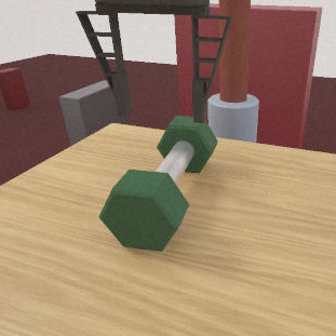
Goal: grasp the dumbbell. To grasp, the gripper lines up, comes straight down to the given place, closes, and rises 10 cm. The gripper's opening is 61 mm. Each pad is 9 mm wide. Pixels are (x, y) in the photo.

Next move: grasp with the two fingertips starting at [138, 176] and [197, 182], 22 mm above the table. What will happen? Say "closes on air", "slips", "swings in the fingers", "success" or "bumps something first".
success
